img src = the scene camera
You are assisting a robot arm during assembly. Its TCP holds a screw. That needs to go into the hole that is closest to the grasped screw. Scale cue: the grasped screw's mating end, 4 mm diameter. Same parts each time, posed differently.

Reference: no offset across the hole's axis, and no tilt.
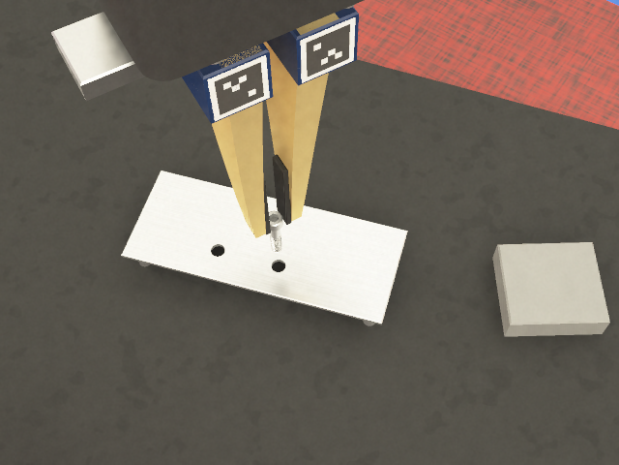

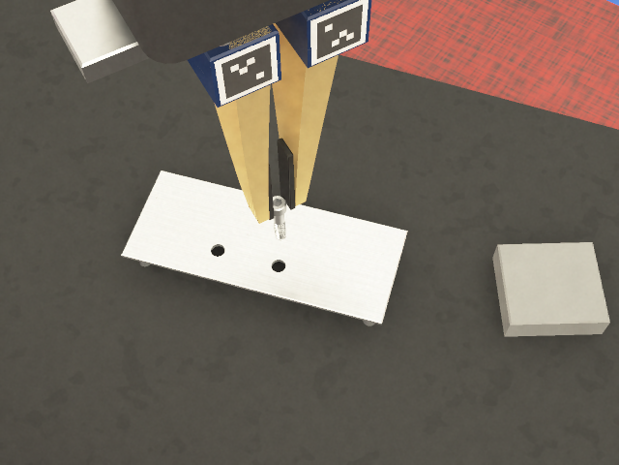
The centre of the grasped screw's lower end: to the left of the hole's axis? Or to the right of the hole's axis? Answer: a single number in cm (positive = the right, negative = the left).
0.2
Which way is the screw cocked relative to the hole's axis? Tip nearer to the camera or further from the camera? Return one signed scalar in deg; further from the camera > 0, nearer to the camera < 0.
-2
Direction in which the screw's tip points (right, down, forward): [0.02, 0.53, 0.85]

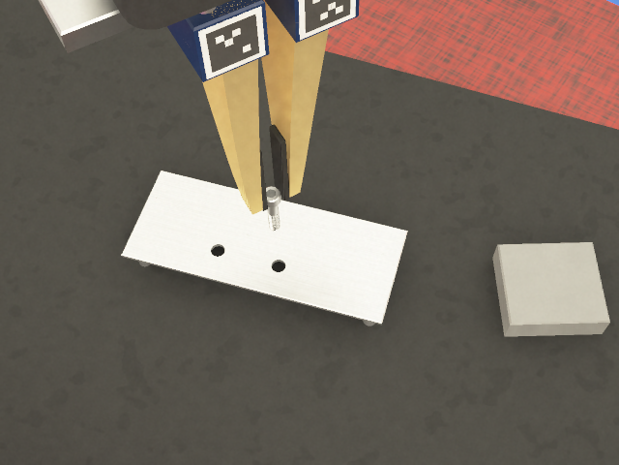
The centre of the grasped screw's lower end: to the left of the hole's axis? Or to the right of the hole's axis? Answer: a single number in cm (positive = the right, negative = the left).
0.0
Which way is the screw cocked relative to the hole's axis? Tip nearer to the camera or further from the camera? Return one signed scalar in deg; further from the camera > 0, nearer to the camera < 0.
0
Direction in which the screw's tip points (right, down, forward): [0.01, 0.50, 0.87]

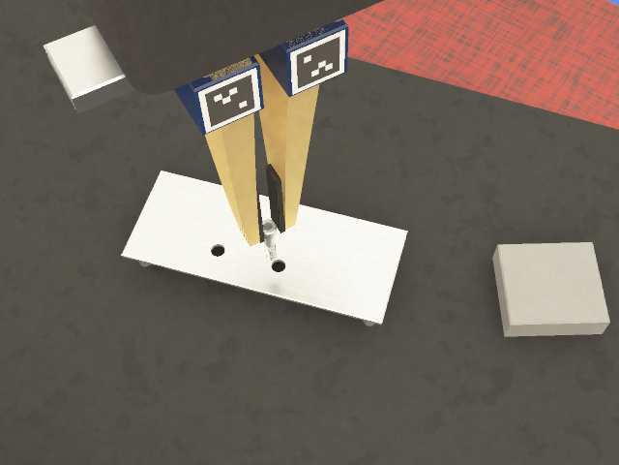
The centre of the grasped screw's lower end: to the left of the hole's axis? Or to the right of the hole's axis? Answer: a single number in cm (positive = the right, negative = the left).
-0.2
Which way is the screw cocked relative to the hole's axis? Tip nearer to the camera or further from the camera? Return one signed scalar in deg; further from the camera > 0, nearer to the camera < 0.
-1
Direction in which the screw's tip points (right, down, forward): [0.01, 0.51, 0.86]

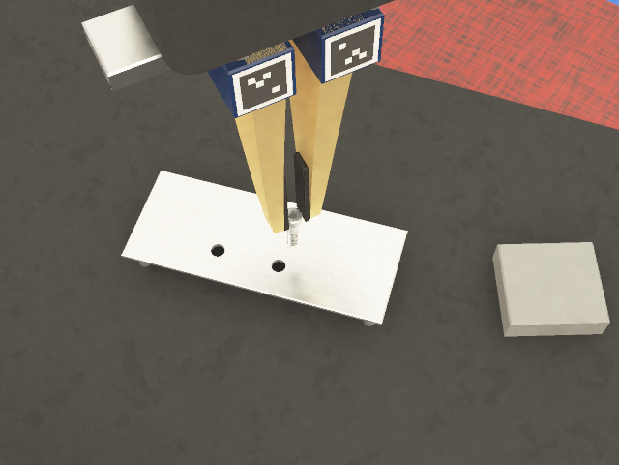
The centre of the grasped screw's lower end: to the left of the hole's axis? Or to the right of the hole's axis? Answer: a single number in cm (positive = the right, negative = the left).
0.6
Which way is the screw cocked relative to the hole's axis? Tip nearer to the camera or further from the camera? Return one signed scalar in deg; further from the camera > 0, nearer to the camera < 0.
3
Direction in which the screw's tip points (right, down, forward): [-0.04, 0.46, 0.89]

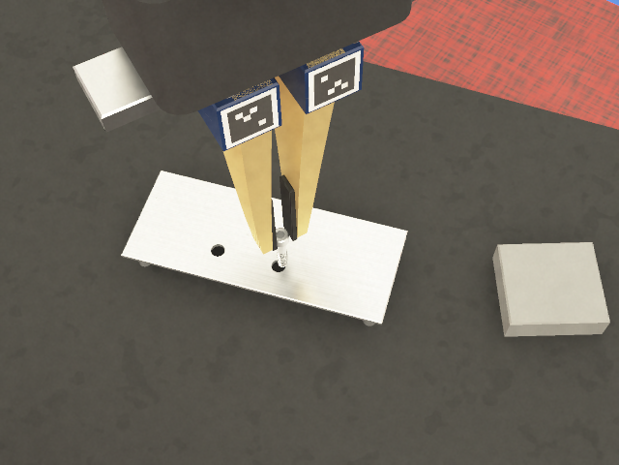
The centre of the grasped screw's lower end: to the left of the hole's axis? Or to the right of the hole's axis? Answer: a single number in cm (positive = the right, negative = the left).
0.2
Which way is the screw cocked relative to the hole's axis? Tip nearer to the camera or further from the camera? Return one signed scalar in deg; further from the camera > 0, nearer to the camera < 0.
0
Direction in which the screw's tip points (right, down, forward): [0.01, 0.50, 0.87]
